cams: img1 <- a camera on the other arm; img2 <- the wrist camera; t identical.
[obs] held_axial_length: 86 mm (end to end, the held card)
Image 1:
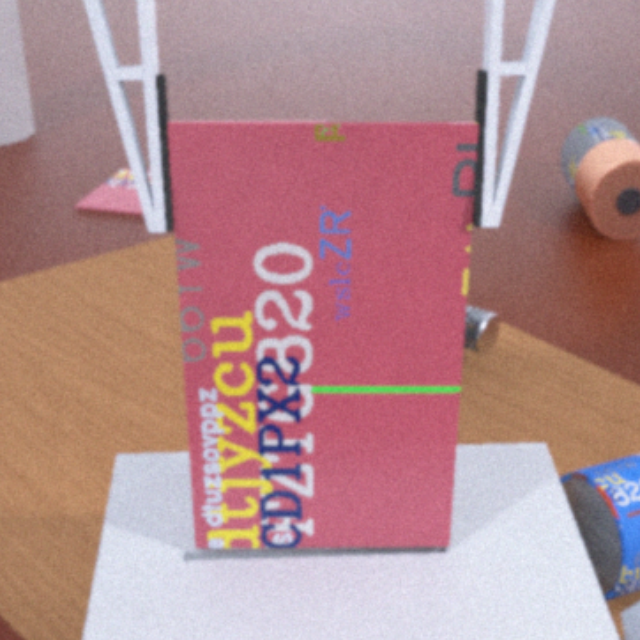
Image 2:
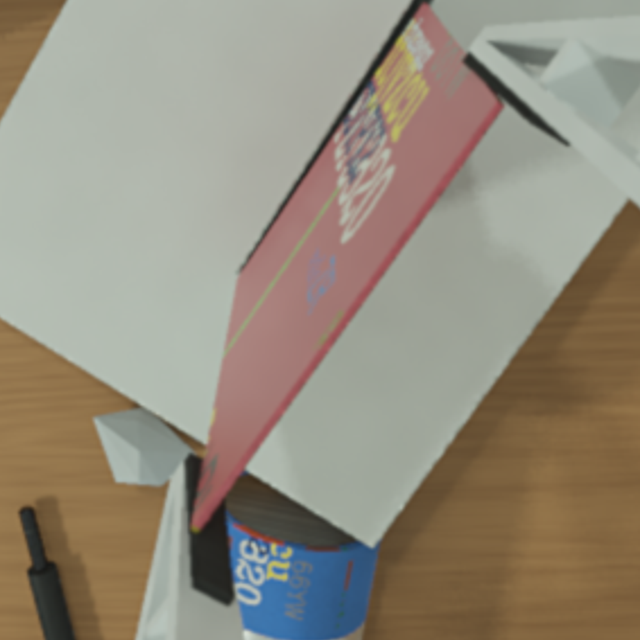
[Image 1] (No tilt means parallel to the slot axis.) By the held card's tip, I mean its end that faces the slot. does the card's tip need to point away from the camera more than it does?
yes
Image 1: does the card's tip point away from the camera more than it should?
no
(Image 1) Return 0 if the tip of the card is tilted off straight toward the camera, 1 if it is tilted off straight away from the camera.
0
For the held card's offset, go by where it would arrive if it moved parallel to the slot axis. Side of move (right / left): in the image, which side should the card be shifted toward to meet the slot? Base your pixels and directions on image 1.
Left
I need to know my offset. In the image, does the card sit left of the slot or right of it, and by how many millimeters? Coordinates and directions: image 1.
Right of it, 2 mm
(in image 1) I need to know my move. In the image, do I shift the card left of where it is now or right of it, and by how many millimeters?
Left of it, 2 mm
